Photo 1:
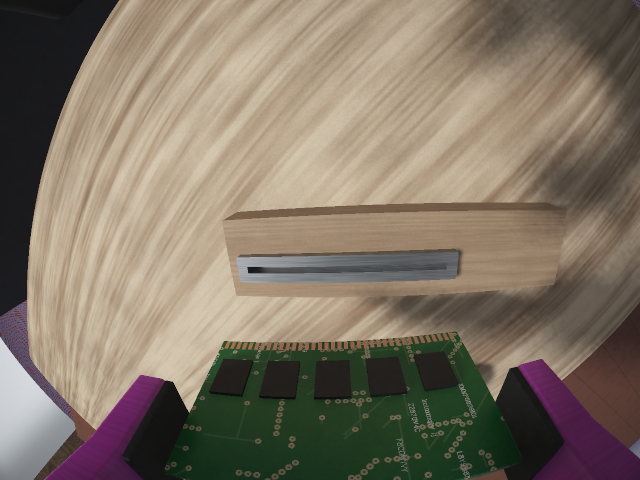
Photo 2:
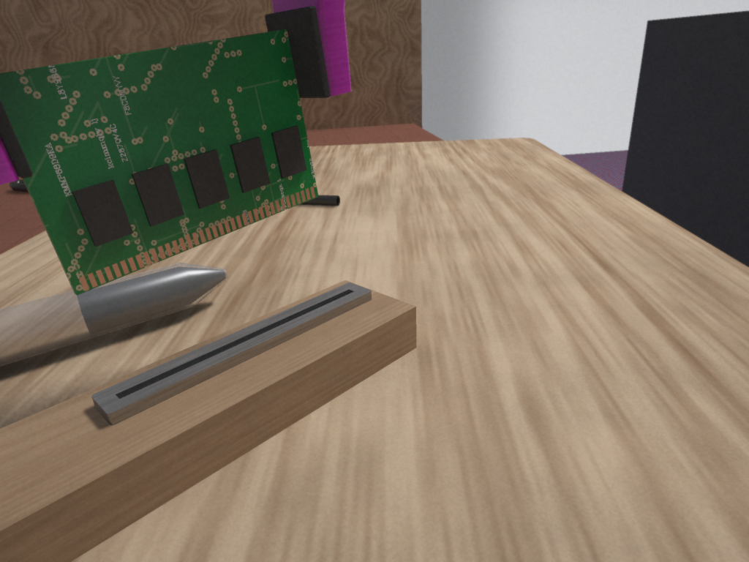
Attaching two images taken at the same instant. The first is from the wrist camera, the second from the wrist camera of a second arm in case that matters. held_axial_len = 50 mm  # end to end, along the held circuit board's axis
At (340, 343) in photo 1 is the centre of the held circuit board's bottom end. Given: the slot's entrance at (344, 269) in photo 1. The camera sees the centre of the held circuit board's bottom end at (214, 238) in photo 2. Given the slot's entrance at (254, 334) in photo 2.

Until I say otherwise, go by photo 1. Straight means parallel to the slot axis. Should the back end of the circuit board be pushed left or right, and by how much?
Left, 6°
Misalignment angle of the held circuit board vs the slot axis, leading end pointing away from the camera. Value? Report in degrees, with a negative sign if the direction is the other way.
0
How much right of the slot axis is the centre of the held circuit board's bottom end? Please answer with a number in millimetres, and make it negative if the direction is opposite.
2
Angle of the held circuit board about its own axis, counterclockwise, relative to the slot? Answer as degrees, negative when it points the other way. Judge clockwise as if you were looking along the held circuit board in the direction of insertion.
-1
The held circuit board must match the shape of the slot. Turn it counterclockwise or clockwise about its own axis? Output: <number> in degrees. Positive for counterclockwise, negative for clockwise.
1
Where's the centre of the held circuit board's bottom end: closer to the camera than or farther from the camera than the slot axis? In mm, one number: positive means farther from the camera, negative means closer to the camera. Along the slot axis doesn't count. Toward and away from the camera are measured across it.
14
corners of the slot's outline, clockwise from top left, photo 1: (248, 267), (445, 262), (445, 269), (249, 273)
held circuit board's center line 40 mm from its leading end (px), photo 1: (343, 455)
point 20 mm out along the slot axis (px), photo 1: (340, 295)
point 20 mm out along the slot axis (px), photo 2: (243, 270)
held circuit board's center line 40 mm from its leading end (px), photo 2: (171, 91)
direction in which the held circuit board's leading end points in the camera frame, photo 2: [0.13, 0.88, 0.45]
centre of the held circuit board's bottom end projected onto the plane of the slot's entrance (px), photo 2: (229, 319)
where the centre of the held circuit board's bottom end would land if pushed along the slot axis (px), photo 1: (345, 301)
